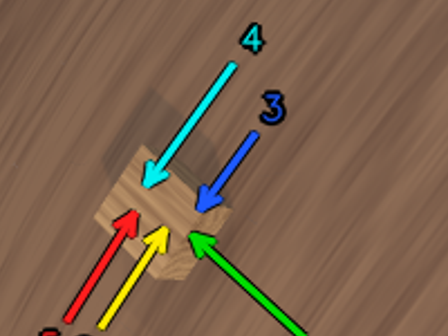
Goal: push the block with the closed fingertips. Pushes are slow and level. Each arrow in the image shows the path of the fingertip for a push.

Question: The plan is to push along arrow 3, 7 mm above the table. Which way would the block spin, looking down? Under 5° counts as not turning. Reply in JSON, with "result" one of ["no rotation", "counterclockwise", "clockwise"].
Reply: {"result": "clockwise"}
